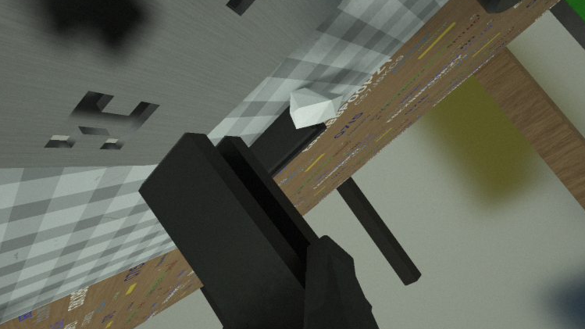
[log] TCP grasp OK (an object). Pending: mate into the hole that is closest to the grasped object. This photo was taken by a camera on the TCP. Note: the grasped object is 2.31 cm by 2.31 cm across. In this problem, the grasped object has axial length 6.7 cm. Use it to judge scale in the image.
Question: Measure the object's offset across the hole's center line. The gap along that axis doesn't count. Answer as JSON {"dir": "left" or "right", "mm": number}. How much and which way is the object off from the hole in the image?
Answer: {"dir": "right", "mm": 14.8}
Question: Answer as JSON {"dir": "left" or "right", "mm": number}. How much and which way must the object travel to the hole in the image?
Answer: {"dir": "left", "mm": 14.8}
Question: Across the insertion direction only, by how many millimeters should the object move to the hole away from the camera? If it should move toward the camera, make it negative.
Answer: +6.1 mm
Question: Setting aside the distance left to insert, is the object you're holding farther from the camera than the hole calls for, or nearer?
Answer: Nearer
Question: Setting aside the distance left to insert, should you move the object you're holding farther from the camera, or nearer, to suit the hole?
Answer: Farther
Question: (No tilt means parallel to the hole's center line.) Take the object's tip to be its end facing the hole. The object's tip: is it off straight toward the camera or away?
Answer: Away, by 2°.
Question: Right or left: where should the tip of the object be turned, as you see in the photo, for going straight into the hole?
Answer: right
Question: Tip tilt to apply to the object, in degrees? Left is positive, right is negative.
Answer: -3°
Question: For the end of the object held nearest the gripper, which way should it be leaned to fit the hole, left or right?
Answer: left
